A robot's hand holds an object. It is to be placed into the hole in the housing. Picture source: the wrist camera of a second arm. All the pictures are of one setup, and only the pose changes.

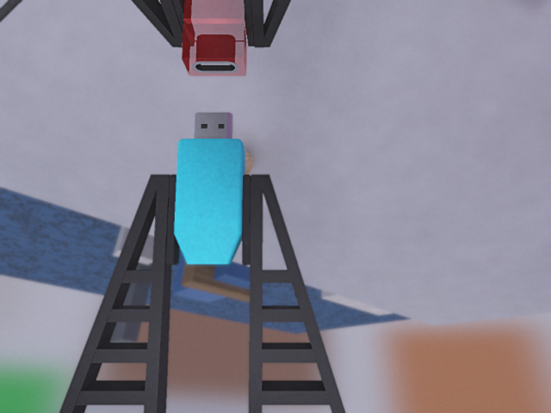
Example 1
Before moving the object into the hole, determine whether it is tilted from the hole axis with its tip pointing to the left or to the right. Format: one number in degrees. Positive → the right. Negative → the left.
0
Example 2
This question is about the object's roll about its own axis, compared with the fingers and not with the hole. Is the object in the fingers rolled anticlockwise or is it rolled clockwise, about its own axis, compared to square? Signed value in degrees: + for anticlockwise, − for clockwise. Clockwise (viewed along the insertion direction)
0
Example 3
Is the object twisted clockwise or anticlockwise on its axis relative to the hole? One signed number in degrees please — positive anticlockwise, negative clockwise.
0
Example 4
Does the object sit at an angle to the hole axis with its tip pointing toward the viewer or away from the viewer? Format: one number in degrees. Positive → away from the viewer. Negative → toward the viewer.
0
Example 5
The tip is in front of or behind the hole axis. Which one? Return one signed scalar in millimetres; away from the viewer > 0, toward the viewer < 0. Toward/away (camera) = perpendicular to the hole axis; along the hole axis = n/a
0.0
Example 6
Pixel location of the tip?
(214, 113)
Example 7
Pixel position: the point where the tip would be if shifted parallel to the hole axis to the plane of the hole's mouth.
(215, 67)
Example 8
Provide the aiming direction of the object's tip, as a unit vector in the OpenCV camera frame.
[0.00, -0.99, 0.15]

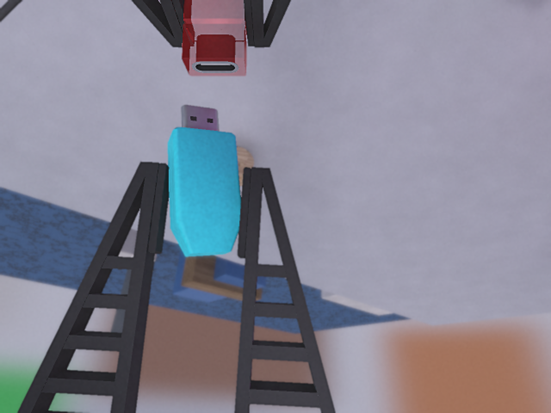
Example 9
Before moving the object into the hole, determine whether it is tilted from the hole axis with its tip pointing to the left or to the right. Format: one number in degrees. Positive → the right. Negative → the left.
-5
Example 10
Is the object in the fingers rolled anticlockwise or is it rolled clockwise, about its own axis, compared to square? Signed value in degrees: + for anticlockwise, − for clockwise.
-26
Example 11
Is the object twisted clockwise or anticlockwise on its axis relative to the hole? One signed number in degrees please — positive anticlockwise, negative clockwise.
-26
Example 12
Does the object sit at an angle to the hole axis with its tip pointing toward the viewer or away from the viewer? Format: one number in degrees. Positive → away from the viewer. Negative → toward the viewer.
6
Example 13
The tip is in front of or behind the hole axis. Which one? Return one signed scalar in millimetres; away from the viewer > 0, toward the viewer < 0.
1.7
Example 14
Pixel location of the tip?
(199, 108)
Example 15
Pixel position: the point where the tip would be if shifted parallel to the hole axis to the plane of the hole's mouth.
(200, 69)
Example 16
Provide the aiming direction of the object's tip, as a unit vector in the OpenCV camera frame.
[-0.11, -0.97, 0.24]

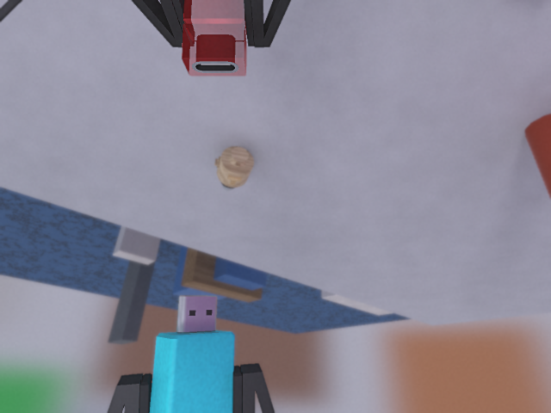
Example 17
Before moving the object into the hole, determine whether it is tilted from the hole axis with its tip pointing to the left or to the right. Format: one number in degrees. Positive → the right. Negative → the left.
1
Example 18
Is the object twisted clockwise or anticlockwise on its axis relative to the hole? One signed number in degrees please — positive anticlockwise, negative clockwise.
-40
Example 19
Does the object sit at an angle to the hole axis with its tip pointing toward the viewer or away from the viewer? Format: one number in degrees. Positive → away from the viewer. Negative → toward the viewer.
8
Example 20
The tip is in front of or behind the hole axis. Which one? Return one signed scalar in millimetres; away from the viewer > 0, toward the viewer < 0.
0.4
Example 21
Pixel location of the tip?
(198, 295)
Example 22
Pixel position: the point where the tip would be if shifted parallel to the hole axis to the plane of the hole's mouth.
(206, 67)
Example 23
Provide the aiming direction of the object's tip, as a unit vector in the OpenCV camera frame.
[0.00, -0.96, 0.29]

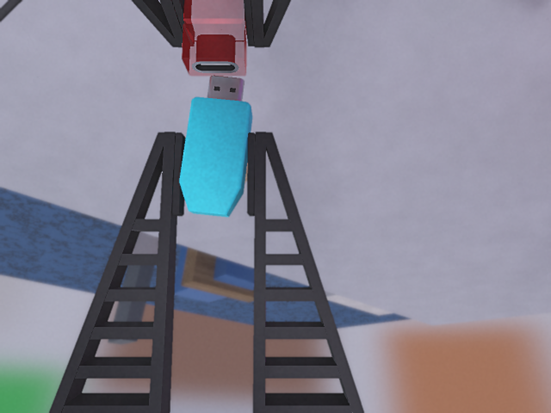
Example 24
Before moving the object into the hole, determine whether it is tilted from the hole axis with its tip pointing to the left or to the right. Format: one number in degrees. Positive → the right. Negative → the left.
6
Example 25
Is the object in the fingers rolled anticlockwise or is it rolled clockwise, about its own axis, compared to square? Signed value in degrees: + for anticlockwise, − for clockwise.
0
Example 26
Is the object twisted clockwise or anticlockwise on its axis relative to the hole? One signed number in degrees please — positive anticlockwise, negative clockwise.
0
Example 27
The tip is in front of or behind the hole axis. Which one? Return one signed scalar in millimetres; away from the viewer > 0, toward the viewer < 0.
3.7
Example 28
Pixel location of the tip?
(227, 78)
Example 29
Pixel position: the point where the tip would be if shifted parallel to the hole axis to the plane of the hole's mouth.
(227, 76)
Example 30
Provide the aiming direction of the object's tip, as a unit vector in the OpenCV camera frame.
[0.10, -0.98, 0.15]
